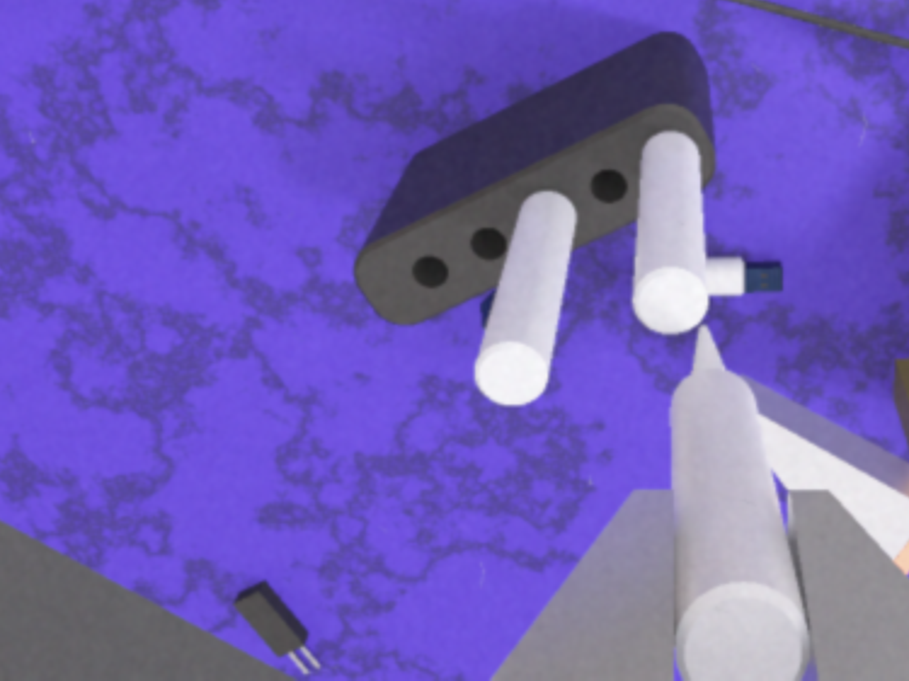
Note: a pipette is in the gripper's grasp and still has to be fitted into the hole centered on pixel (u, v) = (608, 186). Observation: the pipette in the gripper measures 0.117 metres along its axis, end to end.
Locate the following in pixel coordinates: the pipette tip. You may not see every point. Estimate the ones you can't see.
(703, 329)
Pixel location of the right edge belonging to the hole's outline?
(627, 186)
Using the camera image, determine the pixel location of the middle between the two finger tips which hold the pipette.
(730, 538)
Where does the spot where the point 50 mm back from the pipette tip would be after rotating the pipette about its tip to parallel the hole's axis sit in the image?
(711, 491)
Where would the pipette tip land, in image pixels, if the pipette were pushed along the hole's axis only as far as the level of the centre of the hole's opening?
(697, 213)
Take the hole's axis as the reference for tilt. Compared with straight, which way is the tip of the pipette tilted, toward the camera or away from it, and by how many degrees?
Away from the camera, 15°
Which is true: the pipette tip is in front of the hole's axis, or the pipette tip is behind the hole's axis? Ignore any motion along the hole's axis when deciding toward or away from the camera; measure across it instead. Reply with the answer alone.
Behind
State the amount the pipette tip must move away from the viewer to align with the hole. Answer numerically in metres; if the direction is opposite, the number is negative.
-0.0064
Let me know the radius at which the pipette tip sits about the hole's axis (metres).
0.0226 m
